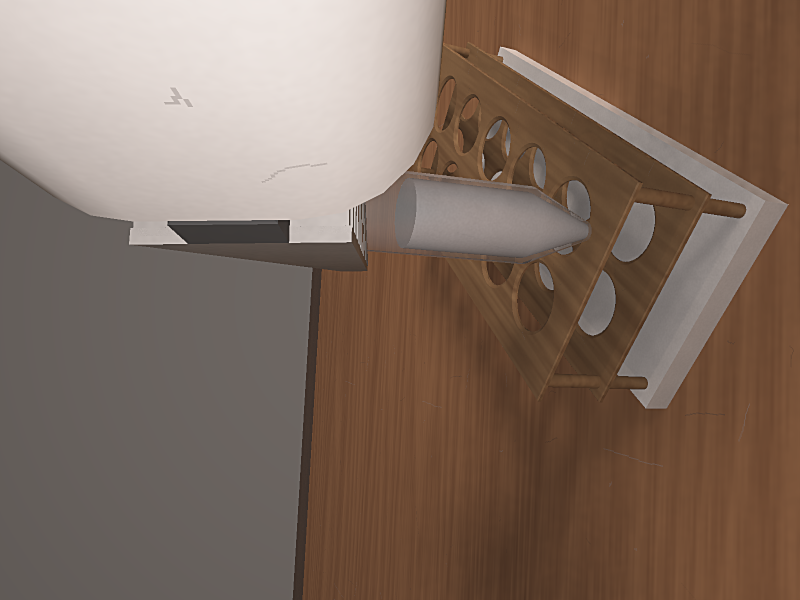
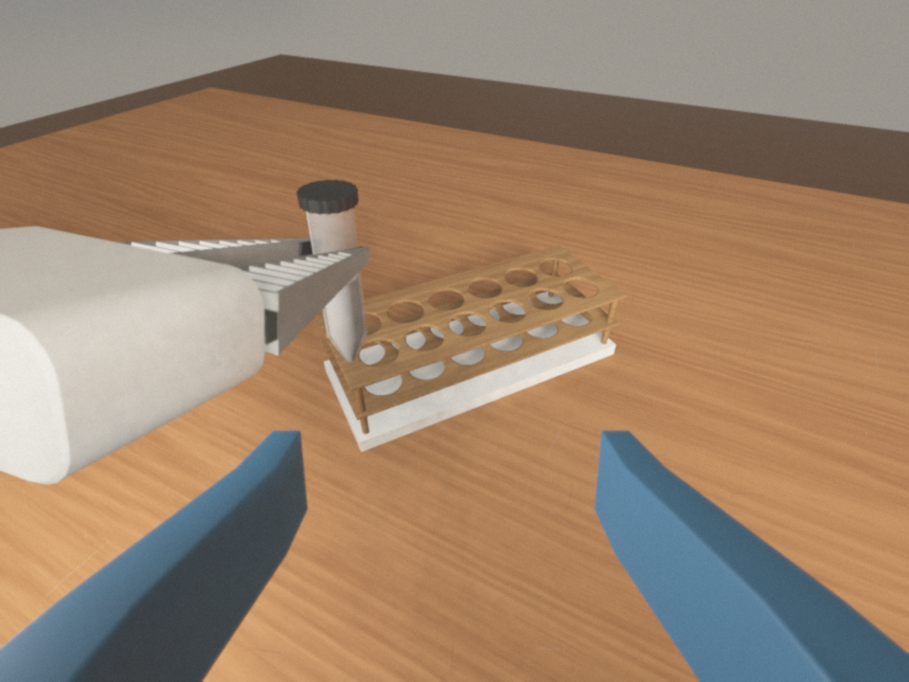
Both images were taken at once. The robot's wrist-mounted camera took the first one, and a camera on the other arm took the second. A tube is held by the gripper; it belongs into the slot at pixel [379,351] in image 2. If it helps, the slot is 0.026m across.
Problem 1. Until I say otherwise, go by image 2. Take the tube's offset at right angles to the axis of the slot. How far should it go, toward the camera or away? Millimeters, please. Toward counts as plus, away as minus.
-8.5 mm

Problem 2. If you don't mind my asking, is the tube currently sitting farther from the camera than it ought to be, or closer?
closer

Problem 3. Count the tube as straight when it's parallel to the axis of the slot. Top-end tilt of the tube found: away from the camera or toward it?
The top end is tilted 3° away from the camera.

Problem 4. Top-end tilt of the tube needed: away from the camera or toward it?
The top end needs tilting 3° toward the camera.

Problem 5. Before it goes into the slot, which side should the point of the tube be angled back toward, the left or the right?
It should be angled back toward the right.

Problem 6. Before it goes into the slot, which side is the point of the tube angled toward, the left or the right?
It's angled toward the left.

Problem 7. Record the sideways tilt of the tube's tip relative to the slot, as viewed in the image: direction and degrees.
Left, 2°

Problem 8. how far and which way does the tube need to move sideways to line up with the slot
18.4 mm right

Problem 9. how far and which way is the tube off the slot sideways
18.4 mm left

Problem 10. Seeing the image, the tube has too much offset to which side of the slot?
The left
